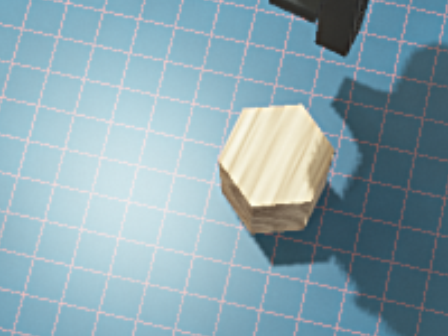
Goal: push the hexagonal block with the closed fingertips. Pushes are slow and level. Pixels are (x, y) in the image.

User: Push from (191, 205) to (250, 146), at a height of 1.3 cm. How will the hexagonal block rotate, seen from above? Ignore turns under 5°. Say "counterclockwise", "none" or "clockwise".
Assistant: clockwise
